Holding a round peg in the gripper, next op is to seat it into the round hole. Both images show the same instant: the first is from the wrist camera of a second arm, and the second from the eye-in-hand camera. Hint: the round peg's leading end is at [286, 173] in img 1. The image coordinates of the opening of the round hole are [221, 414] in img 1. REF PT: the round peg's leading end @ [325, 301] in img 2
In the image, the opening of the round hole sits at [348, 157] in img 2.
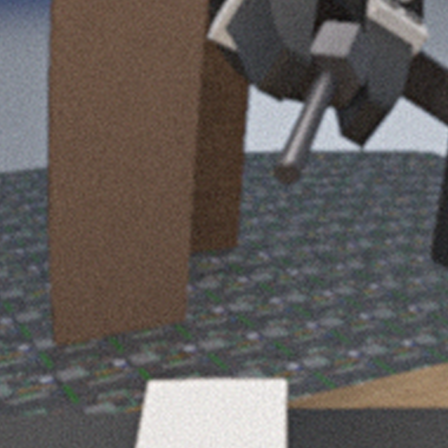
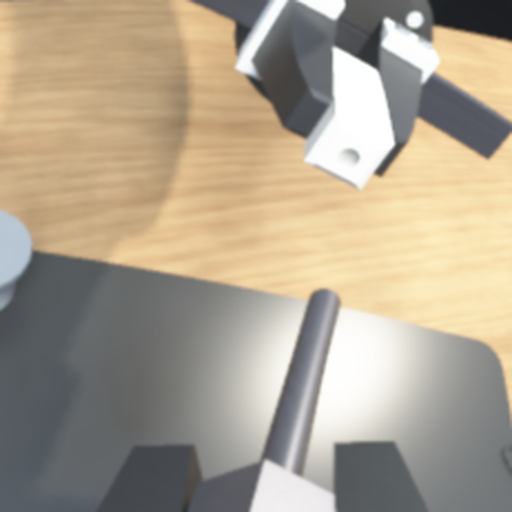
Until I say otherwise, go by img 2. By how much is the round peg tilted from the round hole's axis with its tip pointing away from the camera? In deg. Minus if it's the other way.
8
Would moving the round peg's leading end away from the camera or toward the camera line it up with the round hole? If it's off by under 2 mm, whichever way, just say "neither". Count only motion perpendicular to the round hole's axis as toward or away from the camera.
Away
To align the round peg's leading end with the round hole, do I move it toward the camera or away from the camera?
Away
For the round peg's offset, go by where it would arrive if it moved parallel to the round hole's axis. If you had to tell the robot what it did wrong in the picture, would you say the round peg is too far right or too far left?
I'd say it's too far left.
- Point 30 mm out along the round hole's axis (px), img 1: [236, 264]
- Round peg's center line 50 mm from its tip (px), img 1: [332, 69]
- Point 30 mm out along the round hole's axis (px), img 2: [354, 230]
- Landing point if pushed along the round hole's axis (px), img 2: [323, 139]
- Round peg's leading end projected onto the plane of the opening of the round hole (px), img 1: [282, 407]
